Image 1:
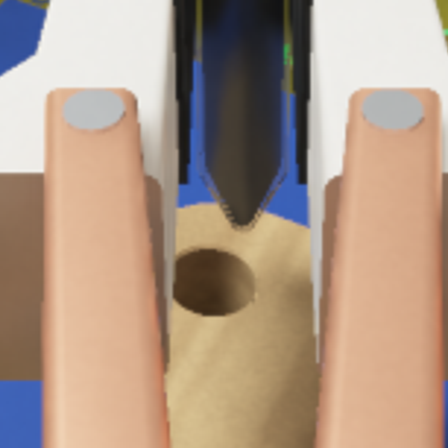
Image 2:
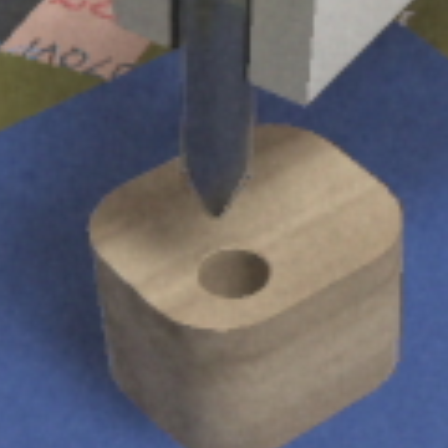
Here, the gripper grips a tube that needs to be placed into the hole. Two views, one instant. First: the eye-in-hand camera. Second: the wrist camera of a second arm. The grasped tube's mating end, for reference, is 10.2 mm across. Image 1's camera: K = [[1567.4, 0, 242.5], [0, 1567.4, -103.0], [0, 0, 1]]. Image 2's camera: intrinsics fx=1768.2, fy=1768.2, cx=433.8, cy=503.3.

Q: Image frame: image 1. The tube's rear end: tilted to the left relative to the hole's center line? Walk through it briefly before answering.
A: Tip at (243, 224)
30 mm back along its center line: (243, 18)
If it were straight, that would be at (269, 18)
The difference has a component of 26.2 px to the left
At about 9.53 px/mm, that's 26.2 / 9.53 = 2.7 mm
Its rear end leans asin(2.7 / 30) = 5° that way, so its tip points to the right
Answer: Yes
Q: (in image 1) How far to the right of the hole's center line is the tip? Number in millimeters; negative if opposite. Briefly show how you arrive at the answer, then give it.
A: Tip at (243, 224), hole at (212, 279)
Gap along the axis ≈ 9.7 mm
Pushed straight in, it lands at (235, 283)
Its miss has a component of 23.6 px to the right
Scale that way ≈ 8.42 px/mm
Offset = 23.6 / 8.42 = 2.8 mm
Answer: +2.8
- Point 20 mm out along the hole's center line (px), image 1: (226, 153)
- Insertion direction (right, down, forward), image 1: [-0.09, 0.84, 0.54]
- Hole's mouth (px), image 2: (233, 271)
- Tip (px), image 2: (214, 215)
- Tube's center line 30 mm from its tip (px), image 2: (219, 48)
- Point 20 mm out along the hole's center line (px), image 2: (226, 166)
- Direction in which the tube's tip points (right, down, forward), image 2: [-0.12, 0.60, 0.79]
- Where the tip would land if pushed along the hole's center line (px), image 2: (218, 264)
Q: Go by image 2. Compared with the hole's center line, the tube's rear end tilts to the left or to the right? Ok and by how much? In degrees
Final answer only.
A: Right, 5 degrees
